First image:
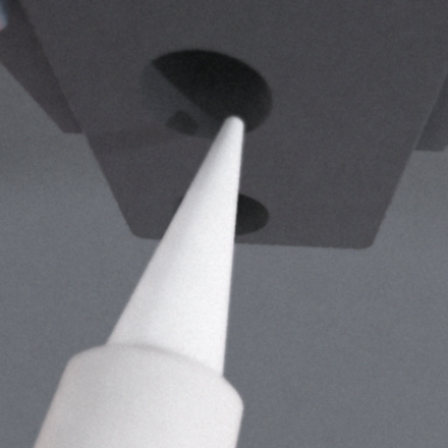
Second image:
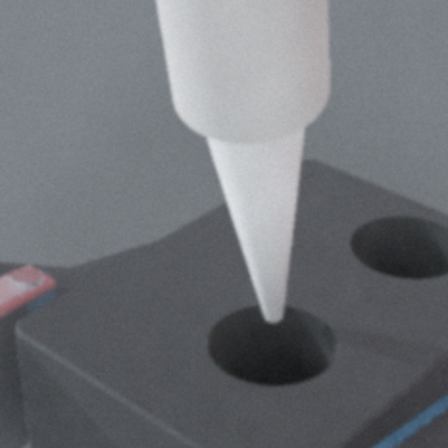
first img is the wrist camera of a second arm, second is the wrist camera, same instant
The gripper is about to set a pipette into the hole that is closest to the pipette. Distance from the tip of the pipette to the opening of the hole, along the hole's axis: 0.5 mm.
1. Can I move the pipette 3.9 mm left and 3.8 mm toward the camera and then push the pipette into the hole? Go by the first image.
No. Tilt the pipette's back end 8° right and 15° away from the camera, pivoting on its leading end. Then make that move, and guide it straight in.
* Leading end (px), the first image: [234, 124]
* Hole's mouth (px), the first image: [205, 98]
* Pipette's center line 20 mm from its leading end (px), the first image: [200, 238]
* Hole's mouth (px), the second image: [272, 343]
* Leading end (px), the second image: [273, 315]
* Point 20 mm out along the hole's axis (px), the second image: [277, 210]
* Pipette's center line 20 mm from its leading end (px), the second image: [263, 213]
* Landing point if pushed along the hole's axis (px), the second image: [273, 318]
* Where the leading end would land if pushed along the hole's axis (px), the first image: [234, 121]

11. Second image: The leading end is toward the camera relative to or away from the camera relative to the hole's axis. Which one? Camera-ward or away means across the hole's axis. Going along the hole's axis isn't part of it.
Away

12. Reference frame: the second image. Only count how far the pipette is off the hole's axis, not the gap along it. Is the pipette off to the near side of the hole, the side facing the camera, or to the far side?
far
